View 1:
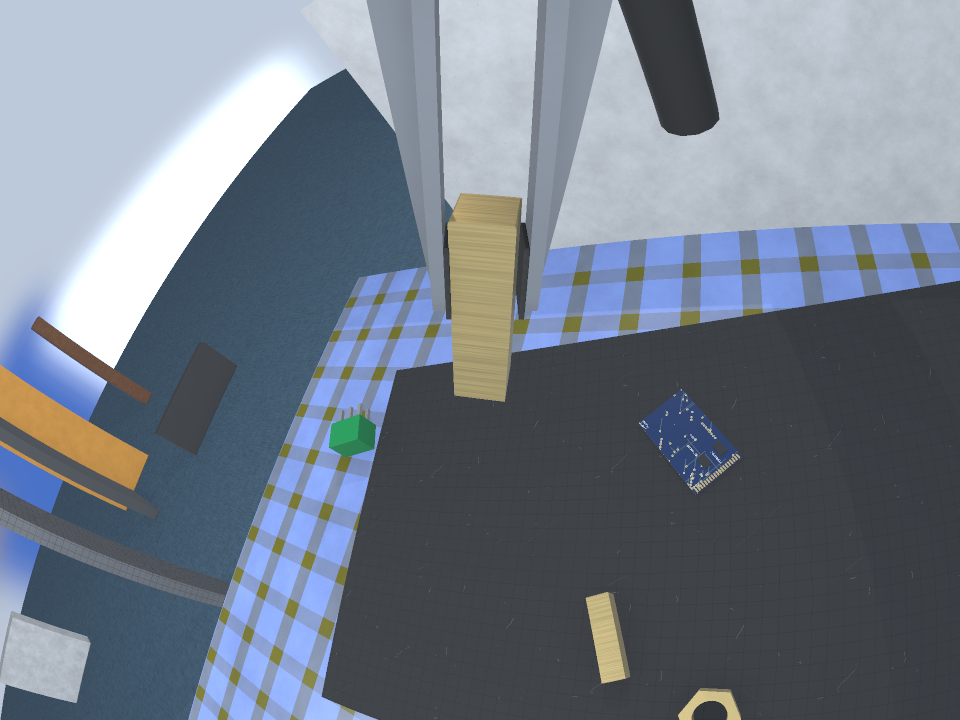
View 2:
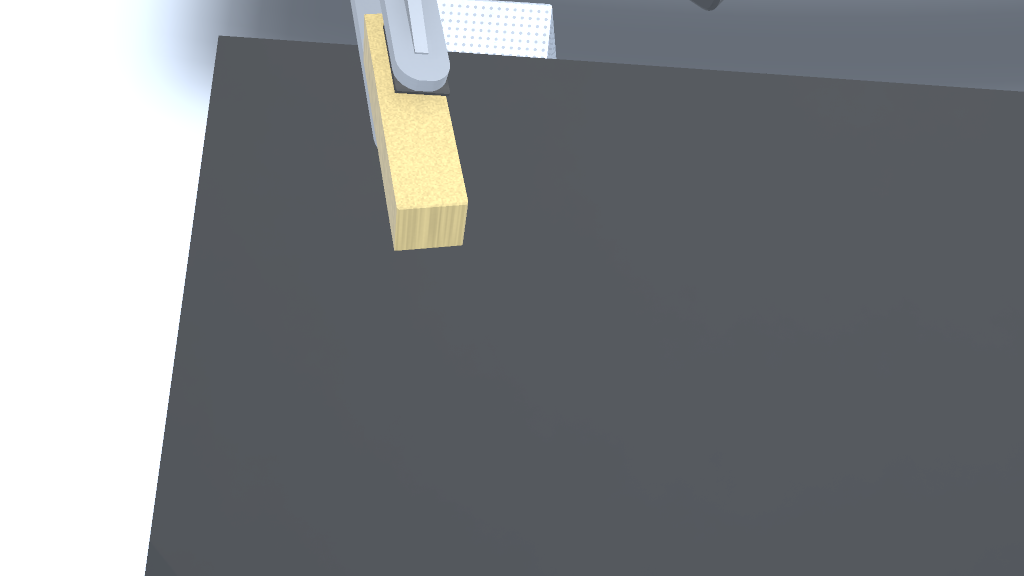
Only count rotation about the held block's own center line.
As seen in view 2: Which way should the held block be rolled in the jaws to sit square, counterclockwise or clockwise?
Clockwise
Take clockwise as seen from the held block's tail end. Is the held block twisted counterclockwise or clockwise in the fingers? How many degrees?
9.4 degrees clockwise
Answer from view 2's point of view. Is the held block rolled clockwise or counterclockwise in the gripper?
Counterclockwise
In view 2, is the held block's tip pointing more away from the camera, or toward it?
Toward
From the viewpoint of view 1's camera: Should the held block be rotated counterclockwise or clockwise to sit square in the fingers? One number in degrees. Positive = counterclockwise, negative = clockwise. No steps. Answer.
9.4
